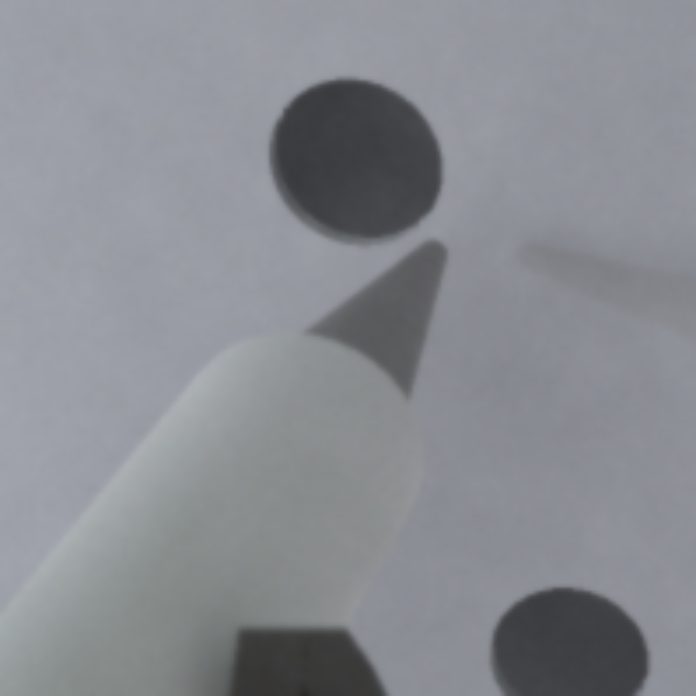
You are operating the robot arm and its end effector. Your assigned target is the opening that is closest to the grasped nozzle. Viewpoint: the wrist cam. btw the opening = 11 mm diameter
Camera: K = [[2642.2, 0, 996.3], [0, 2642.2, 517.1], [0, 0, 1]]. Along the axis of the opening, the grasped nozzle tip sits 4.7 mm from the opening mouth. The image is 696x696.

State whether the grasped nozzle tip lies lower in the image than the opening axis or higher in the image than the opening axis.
Lower
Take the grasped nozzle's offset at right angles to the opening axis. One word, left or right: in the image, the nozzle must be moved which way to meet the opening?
left
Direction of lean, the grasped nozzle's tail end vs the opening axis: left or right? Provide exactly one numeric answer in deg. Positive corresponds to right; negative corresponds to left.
-1
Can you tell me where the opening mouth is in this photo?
[356, 163]
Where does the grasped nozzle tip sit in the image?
[433, 253]
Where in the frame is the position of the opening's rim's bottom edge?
[364, 245]
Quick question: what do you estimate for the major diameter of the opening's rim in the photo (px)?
179 px
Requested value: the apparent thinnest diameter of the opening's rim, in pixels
160 px
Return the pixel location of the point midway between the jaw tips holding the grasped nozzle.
[100, 647]
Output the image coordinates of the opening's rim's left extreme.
[269, 163]
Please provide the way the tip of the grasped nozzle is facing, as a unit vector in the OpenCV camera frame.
[0.02, -0.41, 0.91]
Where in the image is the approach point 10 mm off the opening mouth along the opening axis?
[319, 212]
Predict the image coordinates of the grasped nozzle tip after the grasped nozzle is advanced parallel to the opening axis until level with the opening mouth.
[447, 229]
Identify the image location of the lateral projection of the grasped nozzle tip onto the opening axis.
[339, 185]
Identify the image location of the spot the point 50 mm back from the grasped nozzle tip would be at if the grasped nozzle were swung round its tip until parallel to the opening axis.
[218, 609]
